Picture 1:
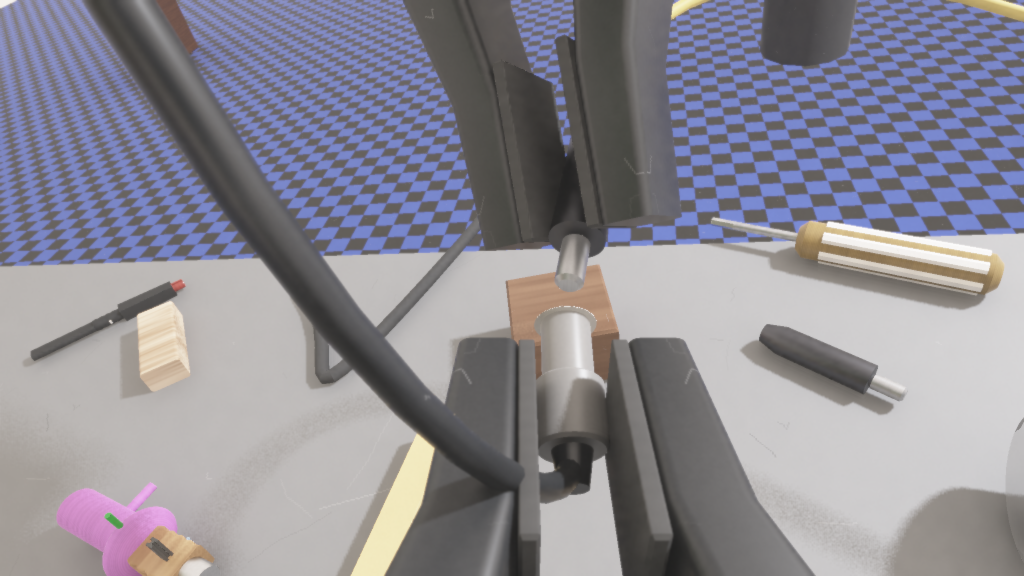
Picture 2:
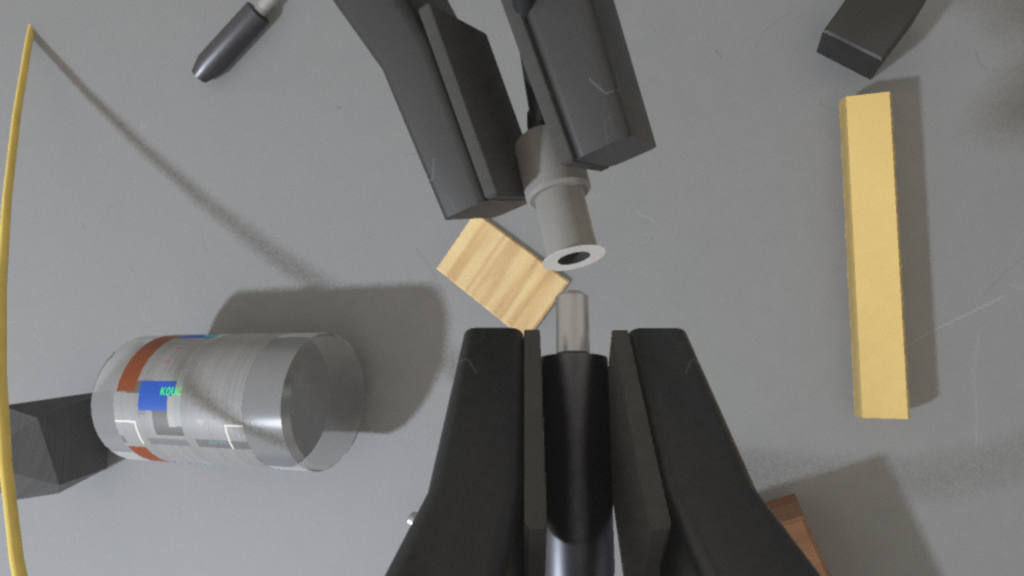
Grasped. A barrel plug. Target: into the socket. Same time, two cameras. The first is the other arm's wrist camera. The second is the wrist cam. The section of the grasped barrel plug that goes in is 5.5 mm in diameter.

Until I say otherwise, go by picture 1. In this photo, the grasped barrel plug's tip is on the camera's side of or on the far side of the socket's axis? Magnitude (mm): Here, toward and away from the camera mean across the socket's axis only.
camera's side, 2.8 mm

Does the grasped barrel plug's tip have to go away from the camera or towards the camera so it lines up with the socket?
away
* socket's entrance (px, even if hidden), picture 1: [565, 324]
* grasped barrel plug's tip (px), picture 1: [568, 285]
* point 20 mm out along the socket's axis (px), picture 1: [560, 242]
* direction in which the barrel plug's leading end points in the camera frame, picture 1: [-0.19, 0.80, -0.57]
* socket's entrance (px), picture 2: [573, 258]
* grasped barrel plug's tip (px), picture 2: [571, 292]
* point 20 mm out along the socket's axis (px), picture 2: [600, 370]
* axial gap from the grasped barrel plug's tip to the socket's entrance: 6.7 mm
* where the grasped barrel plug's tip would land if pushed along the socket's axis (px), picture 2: [563, 255]
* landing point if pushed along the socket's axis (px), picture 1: [570, 315]
